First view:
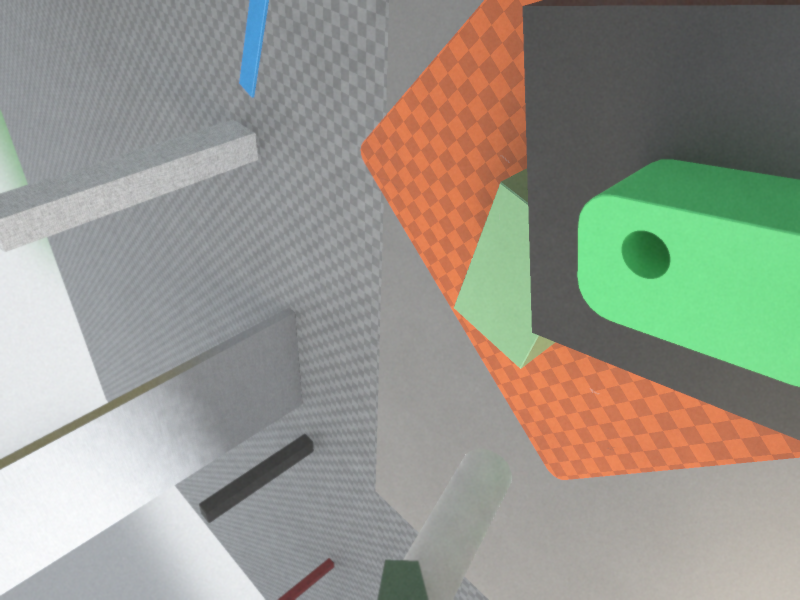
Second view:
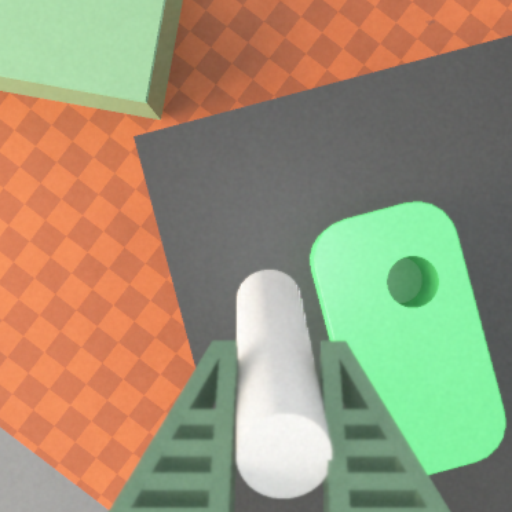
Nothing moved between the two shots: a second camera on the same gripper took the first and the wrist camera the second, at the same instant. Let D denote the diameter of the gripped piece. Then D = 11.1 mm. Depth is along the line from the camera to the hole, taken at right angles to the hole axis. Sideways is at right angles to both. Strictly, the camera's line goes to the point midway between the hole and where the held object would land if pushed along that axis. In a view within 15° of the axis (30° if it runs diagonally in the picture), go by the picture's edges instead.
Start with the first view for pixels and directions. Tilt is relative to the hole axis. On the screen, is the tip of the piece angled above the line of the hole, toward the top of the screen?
Yes
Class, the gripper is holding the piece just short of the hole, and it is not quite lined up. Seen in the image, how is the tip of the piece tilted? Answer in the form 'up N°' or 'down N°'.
up 15°
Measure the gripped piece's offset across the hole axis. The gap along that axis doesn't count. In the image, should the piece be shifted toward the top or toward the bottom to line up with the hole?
Toward the top
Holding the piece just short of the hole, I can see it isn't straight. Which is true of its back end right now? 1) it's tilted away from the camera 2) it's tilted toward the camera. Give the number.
2
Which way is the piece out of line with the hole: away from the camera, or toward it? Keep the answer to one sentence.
It is out of line away from the camera.
